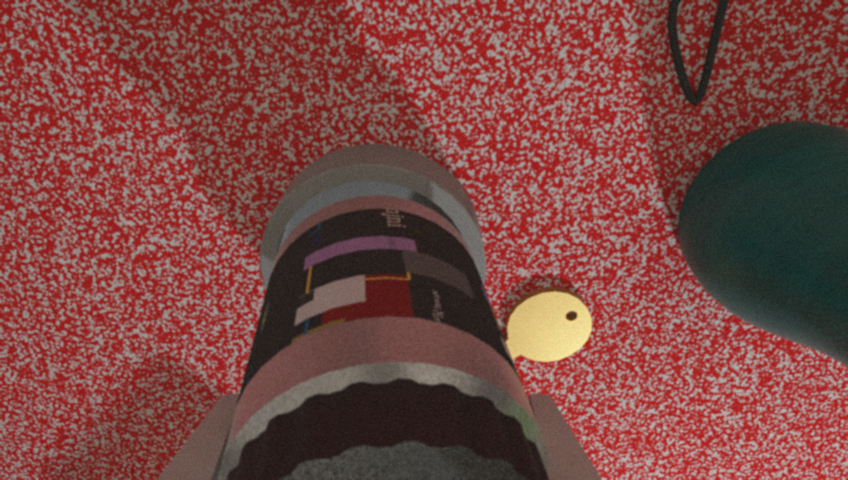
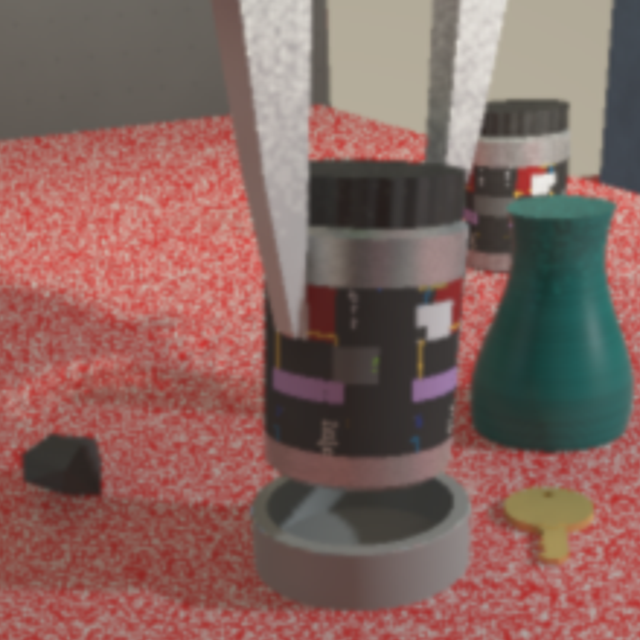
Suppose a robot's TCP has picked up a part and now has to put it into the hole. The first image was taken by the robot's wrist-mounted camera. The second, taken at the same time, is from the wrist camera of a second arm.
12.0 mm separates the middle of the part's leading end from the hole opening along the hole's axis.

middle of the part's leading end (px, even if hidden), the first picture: x=375, y=287
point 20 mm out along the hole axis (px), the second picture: x=357, y=438

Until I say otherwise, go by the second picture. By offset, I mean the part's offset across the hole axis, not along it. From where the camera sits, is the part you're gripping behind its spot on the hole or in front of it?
Behind

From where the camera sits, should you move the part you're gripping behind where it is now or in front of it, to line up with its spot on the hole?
In front
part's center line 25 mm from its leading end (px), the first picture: x=378, y=343
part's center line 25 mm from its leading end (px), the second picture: x=359, y=376
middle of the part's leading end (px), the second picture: x=356, y=460
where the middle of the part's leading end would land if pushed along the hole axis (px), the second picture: x=357, y=497
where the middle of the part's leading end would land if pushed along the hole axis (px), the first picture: x=378, y=265
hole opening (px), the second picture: x=359, y=501
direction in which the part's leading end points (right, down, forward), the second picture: [-0.01, 0.91, 0.42]

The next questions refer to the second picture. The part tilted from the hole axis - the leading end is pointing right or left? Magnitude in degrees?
4 degrees left

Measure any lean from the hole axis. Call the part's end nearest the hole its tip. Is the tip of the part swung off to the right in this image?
No.
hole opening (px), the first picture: x=373, y=271
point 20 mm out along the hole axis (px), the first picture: x=367, y=310

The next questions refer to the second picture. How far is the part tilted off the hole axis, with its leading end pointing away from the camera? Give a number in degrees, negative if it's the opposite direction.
-5

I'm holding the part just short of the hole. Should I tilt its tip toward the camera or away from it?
Away from the camera.
